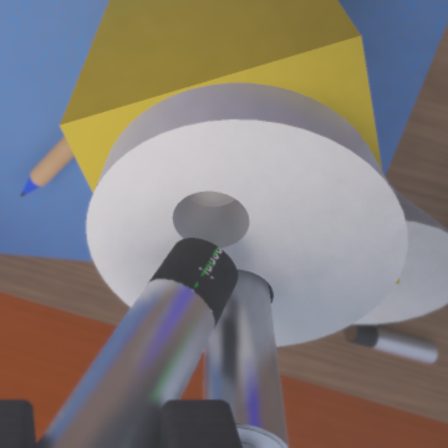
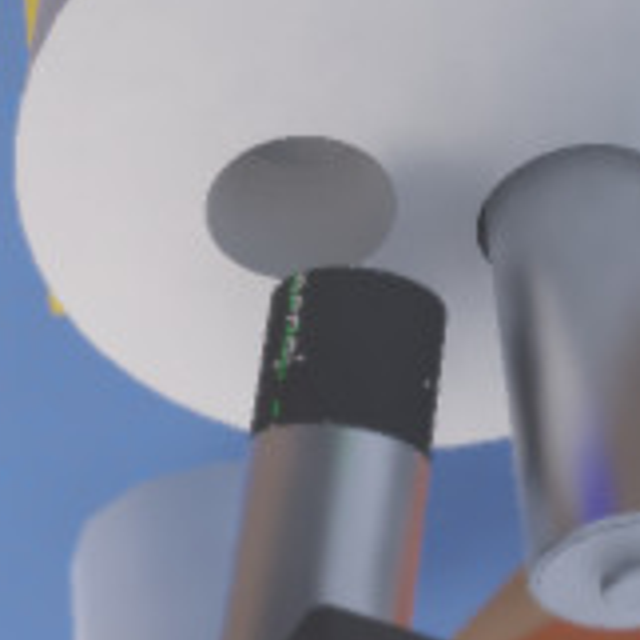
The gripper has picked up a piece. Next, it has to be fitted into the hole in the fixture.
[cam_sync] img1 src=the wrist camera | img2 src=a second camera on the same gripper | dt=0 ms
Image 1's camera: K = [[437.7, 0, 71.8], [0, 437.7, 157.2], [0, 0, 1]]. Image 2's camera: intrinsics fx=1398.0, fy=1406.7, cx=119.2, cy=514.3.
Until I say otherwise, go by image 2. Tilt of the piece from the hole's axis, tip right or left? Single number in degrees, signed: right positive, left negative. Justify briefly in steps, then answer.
Tip at (358, 304)
20 mm back along its center line: (326, 539)
If it were straight, that would be at (367, 505)
The difference has a component of 41.1 px left
At about 13.44 px/mm, that's 41.1 / 13.44 = 3.1 mm
Its tail end leans asin(3.1 / 20) = 9° that way, so its tip points right
Answer: 9
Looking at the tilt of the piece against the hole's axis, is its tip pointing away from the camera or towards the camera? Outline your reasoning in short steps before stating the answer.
If it were straight, the piece would be seen about 46° from end-on
It's seen about 64° from end-on
Its tail end leans 64 - 46 = 18° away from the camera, so its tip points towards the camera
Answer: towards
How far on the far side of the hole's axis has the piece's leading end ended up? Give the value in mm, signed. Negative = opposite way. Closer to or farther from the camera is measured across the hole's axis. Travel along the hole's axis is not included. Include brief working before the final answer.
Image 2: tip at (358, 304), hole at (300, 211)
Image 1: tip at (204, 264), hole at (210, 220)
Let g be the gap along the axis, d the offset away from image 2's camera, and s the offset to the right in image 2
s ≈ 4.5 mm
In image 2 it looks 7.5 mm out along the axis: 0.68 g + 0.74 d - 0.02 s = 7.5
In image 1 it looks -1.0 mm across the axis (right is positive): -0.92 d + 0.4 s = -1.0
Solving: g = 7.8 mm, d = 3.0 mm
Answer: 3.0
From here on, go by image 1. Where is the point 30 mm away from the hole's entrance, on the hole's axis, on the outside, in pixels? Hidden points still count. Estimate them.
(207, 339)
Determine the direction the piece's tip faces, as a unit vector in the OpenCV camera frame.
[0.58, -0.47, 0.67]
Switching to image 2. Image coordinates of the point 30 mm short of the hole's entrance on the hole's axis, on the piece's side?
(303, 506)
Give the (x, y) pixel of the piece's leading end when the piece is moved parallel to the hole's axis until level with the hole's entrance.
(355, 236)
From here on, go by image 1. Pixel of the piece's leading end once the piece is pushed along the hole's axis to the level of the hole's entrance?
(204, 239)
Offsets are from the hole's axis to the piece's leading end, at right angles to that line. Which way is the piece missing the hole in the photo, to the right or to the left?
It's missing it to the left.
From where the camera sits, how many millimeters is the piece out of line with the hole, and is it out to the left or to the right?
1.0 mm, to the left
